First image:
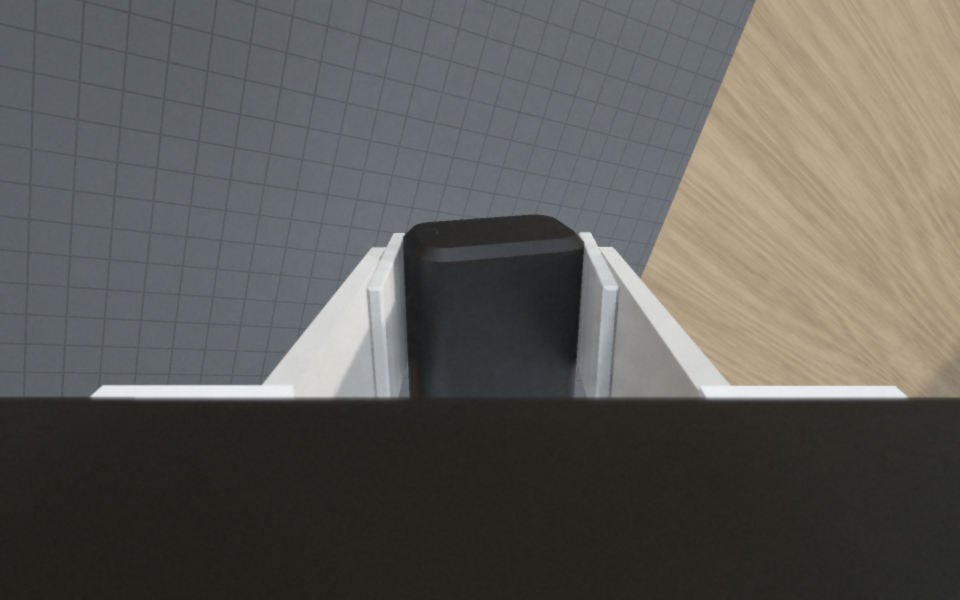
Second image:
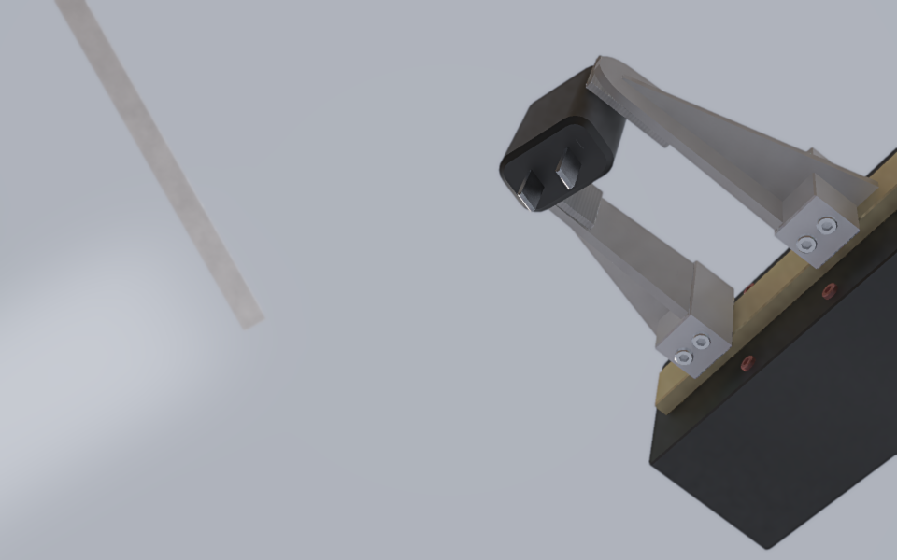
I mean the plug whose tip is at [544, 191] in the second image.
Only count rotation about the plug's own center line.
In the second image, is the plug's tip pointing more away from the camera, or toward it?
Toward

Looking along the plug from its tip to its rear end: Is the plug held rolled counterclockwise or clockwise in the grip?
Clockwise

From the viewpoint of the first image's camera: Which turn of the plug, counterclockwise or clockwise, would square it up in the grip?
Clockwise

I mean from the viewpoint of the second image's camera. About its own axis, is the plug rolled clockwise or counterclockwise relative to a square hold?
Clockwise
